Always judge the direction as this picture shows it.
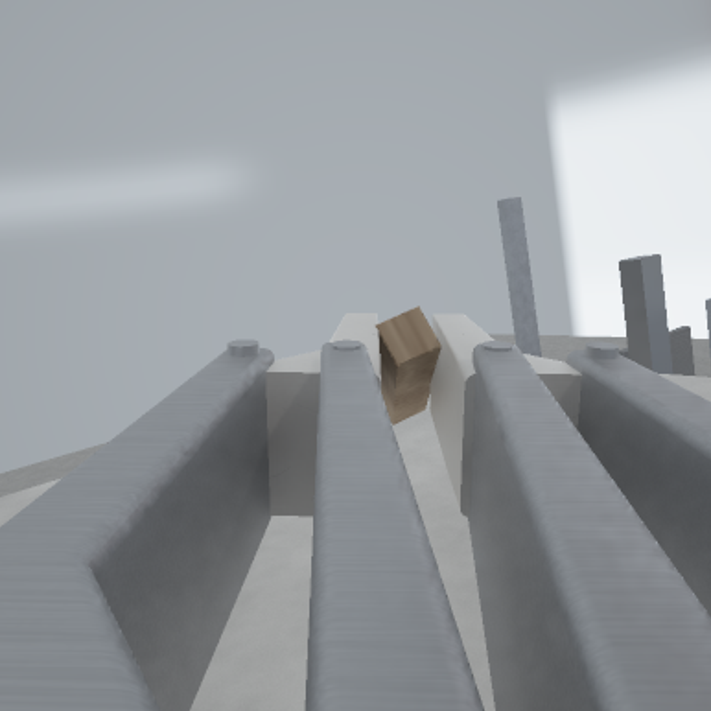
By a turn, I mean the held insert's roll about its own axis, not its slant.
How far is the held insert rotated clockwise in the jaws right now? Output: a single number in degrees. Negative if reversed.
-25.8
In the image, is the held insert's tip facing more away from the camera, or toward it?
away
